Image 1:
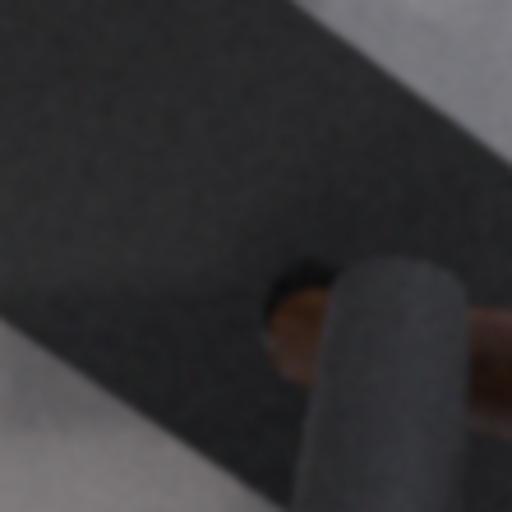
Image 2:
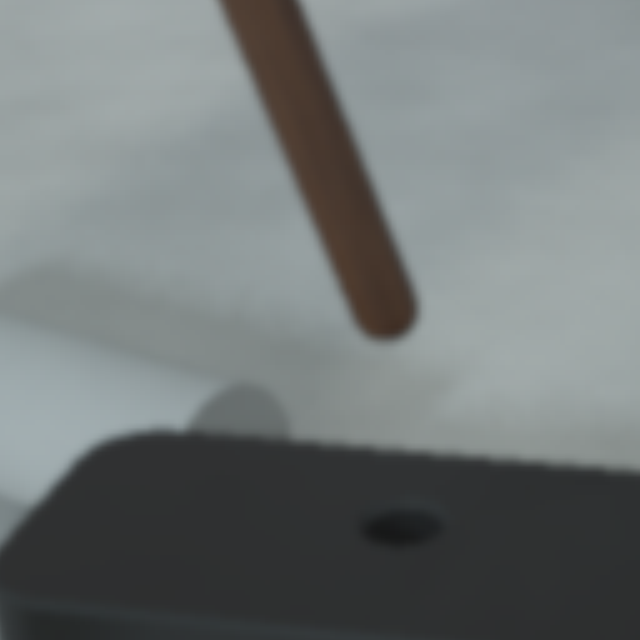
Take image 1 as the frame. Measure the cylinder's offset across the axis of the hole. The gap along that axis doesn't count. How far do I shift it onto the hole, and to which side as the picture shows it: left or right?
1.2 mm to the right
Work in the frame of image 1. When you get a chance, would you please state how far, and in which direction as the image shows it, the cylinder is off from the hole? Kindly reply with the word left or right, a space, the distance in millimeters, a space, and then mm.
left 1.2 mm
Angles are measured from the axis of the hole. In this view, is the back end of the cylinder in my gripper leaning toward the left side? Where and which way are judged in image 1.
No
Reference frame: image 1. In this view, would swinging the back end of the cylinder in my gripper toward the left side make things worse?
No
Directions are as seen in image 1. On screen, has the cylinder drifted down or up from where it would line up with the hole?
Down
